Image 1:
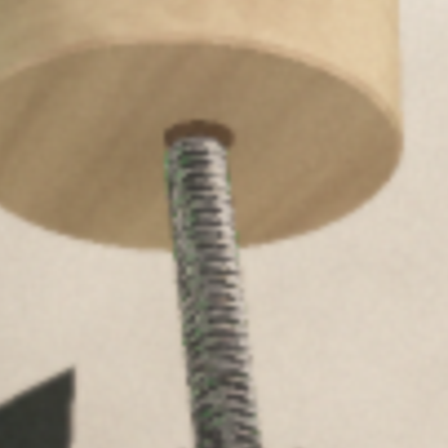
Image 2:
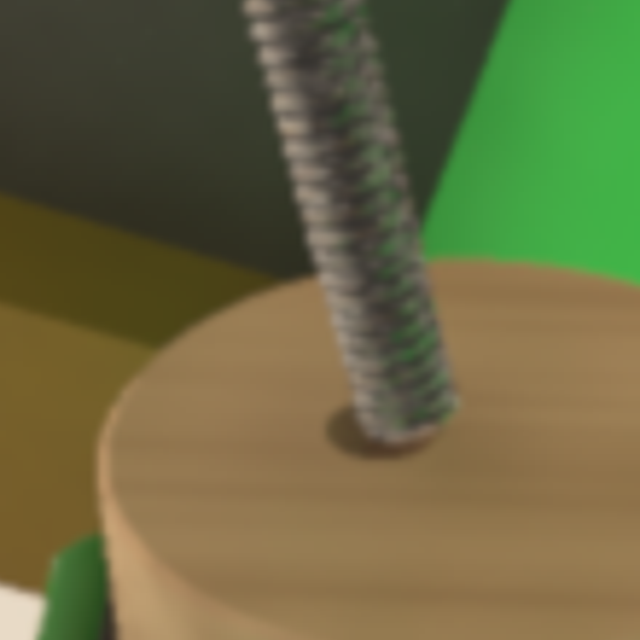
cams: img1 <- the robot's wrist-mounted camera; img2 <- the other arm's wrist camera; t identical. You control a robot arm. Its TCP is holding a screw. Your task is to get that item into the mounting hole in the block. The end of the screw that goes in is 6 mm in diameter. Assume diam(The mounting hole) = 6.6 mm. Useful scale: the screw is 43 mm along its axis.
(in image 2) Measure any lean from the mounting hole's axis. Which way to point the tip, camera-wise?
Away from the camera.

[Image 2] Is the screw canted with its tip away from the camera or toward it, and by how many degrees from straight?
Tip toward the camera, 2°

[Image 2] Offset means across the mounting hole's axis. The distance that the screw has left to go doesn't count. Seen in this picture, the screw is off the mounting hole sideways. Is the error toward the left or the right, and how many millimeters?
Toward the right, 1.7 mm

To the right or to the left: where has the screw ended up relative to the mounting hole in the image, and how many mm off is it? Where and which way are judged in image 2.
To the right, 1.7 mm

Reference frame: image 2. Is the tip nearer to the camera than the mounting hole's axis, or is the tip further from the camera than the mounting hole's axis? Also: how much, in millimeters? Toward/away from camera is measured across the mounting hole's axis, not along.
further, 0.1 mm

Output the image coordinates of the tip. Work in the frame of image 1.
[194, 154]

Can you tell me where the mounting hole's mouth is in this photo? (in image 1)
[199, 138]

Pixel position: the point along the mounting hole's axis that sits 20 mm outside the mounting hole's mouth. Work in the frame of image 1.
[199, 345]

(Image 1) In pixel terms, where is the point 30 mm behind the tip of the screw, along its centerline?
[227, 441]

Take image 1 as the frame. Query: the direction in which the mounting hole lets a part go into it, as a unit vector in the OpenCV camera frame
[-0.01, -0.97, 0.25]

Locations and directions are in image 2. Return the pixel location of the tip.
[411, 416]

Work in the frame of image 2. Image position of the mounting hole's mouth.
[382, 428]

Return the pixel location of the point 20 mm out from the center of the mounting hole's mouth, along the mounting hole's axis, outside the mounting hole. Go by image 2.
[373, 100]

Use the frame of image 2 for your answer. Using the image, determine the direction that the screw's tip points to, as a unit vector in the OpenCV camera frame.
[0.20, 0.77, 0.60]

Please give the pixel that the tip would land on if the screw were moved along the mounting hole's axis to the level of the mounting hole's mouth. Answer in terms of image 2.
[411, 426]

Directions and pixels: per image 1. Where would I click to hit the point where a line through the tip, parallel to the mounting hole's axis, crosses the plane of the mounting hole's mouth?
[194, 147]

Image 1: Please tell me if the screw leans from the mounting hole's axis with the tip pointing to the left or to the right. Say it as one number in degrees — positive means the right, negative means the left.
-5

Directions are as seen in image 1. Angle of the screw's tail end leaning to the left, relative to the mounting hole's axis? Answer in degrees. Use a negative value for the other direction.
-5
